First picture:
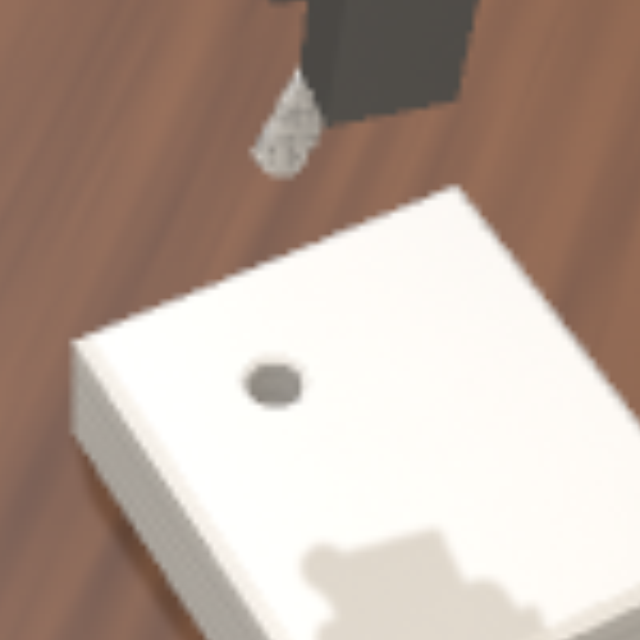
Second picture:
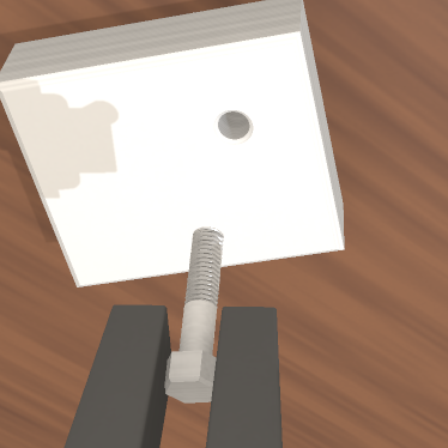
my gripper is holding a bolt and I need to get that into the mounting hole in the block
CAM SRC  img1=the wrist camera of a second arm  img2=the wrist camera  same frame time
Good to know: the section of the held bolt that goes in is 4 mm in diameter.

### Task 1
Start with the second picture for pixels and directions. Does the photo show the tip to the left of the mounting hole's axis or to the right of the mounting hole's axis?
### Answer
Left
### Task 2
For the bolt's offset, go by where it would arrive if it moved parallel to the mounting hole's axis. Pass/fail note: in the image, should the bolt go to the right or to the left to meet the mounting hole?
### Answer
To the right
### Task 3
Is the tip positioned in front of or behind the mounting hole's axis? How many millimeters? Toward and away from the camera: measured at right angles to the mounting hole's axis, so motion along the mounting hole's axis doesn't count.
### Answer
1 mm in front
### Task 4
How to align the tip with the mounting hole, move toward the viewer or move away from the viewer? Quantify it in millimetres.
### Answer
1 mm away
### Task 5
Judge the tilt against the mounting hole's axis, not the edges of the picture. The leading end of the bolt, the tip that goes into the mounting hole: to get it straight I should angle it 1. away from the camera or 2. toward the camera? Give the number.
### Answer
1
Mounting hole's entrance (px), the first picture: (275, 381)
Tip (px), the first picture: (276, 159)
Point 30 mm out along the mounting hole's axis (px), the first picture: (292, 144)
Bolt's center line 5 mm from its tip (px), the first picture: (301, 114)
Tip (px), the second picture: (208, 235)
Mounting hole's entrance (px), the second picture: (233, 127)
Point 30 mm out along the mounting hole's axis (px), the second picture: (216, 246)
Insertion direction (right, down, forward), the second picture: [0.02, -0.61, 0.79]
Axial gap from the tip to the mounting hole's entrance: 30 mm
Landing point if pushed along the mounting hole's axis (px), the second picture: (226, 117)
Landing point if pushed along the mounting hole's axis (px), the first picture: (260, 394)
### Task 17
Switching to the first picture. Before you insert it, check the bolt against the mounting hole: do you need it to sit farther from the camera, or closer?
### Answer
Farther
